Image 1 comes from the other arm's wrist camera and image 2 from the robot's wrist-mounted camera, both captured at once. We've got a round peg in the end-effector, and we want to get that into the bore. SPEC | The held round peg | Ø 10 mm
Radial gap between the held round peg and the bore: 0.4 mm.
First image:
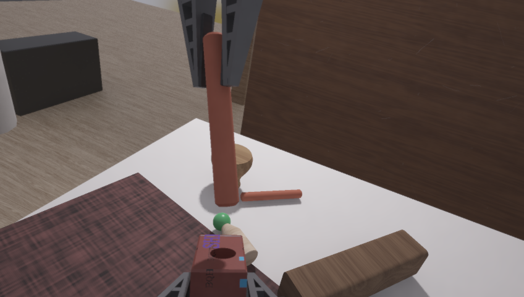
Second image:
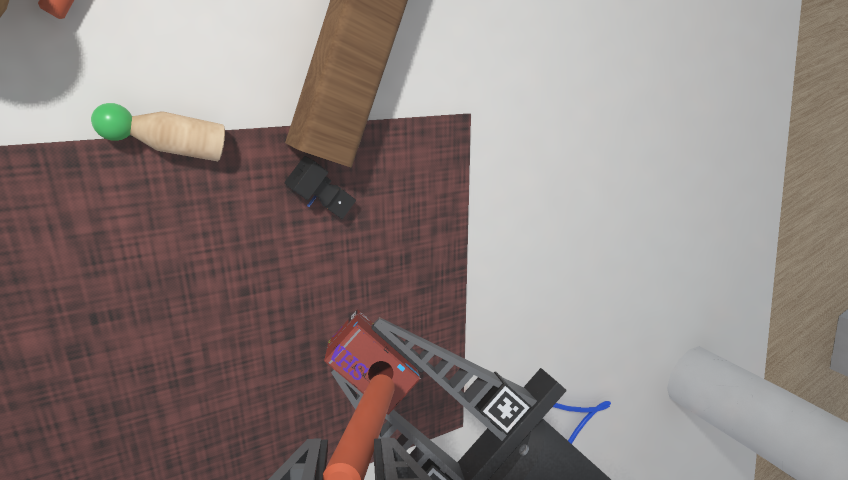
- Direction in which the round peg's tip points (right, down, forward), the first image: [0.08, 1.00, -0.04]

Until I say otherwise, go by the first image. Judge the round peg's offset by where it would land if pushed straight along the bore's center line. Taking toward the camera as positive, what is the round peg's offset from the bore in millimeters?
-1.3 mm

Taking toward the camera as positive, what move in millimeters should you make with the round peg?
1.3 mm
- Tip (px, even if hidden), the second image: (382, 386)
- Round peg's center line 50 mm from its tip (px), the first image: (218, 85)
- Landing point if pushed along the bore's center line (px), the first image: (225, 251)
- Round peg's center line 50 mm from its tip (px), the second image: (357, 445)
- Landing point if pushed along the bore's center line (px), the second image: (379, 370)

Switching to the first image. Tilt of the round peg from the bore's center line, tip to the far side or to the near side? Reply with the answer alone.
Near side

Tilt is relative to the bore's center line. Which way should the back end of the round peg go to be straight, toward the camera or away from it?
Toward the camera, by 8°.

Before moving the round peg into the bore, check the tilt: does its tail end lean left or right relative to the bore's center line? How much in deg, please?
Left, 7 degrees

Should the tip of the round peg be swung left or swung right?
It should be swung left.
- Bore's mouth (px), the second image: (380, 373)

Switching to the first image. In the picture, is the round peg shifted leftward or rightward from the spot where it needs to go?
It's shifted rightward.
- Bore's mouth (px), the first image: (223, 253)
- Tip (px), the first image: (227, 205)
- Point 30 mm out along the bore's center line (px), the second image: (384, 400)
